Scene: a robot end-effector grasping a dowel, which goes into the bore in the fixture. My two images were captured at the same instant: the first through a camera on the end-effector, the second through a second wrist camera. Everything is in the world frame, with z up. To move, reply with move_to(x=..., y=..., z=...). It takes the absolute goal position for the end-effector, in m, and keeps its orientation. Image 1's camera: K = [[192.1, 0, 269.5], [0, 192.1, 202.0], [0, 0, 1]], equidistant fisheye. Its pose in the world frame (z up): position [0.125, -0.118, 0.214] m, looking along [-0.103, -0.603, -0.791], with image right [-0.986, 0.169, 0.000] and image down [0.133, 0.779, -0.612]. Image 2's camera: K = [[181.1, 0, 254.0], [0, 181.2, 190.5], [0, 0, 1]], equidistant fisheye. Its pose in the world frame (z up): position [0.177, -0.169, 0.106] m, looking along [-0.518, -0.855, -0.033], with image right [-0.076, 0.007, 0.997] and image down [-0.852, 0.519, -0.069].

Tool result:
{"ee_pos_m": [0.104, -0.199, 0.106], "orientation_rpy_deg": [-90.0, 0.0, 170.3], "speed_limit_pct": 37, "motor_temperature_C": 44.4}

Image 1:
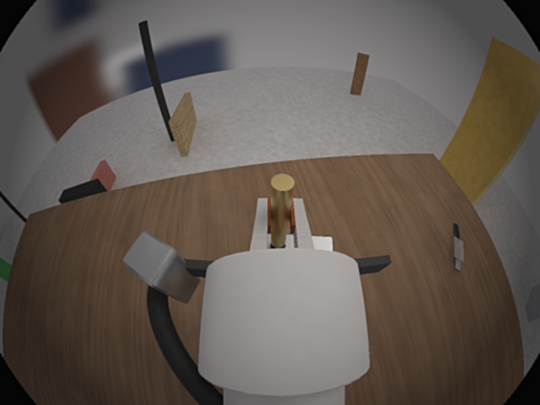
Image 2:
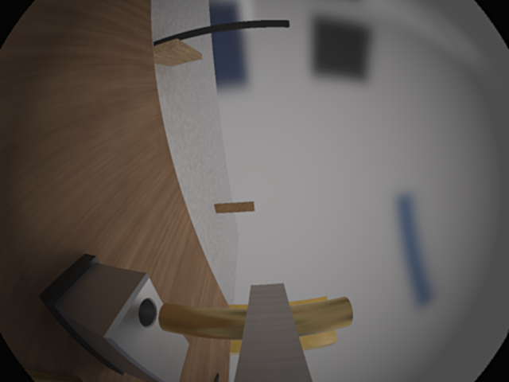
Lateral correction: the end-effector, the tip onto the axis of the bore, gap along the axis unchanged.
move_to(x=0.104, y=-0.199, z=0.106)
